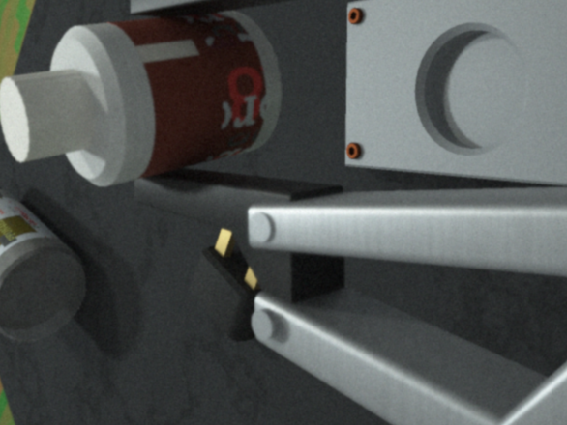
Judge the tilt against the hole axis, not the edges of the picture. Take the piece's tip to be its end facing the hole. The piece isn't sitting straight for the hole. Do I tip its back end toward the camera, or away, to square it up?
Away

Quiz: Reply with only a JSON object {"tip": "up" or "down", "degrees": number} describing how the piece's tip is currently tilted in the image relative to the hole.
{"tip": "up", "degrees": 11}

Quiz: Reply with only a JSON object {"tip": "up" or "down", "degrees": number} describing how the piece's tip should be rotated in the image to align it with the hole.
{"tip": "down", "degrees": 11}

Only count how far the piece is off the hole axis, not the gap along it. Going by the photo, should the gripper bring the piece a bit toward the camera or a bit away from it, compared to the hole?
A bit away from the camera, 3.3 mm.

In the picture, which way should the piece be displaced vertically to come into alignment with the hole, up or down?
Up

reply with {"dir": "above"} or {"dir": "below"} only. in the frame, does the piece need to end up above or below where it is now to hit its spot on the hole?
{"dir": "above"}
